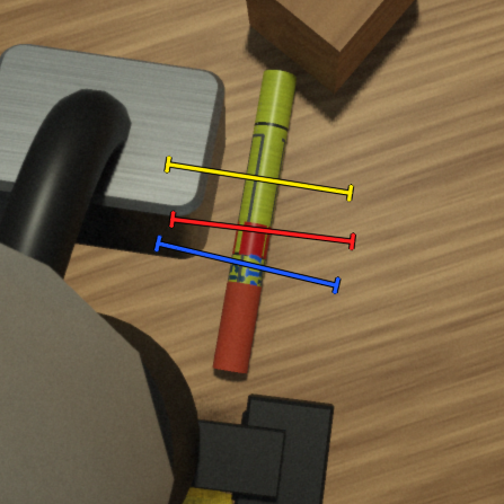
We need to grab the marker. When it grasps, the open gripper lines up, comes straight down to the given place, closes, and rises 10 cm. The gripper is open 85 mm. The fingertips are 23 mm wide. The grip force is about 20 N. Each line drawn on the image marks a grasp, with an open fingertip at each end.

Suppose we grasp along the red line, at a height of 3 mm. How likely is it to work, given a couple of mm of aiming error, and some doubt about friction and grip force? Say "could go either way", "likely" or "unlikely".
likely
